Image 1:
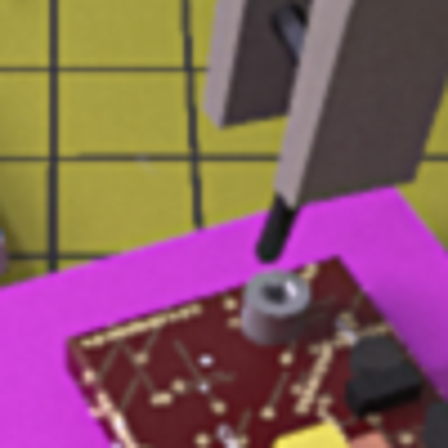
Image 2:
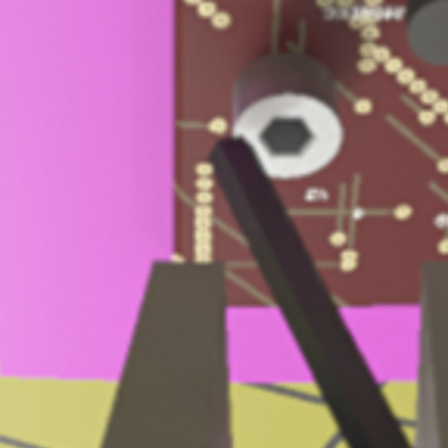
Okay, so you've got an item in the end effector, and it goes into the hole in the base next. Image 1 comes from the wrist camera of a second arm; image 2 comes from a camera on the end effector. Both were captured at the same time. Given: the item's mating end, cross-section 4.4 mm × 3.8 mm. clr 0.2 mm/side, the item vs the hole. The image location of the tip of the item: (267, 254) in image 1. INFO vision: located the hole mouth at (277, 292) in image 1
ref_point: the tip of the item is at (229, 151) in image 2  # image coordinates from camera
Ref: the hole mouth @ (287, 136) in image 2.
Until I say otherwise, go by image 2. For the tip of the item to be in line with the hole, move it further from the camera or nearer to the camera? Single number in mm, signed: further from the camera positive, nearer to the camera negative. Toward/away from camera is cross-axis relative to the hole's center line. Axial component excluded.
1.0
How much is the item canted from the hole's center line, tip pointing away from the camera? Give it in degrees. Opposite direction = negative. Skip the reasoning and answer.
-1
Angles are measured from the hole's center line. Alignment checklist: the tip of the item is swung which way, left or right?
left
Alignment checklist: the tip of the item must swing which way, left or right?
right
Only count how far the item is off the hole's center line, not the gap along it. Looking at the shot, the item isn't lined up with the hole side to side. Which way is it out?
Left
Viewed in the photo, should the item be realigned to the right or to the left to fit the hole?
Right
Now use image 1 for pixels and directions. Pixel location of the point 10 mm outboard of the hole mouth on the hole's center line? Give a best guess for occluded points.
(283, 239)
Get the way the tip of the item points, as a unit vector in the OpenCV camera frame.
[-0.10, 0.33, 0.94]
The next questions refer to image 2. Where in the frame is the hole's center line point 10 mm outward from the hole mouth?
(292, 213)
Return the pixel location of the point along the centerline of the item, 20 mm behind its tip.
(310, 311)
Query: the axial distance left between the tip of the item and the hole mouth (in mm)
2.8
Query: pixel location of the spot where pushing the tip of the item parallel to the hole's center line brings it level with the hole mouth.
(229, 130)
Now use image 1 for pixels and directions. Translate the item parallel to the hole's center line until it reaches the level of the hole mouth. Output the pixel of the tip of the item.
(265, 268)
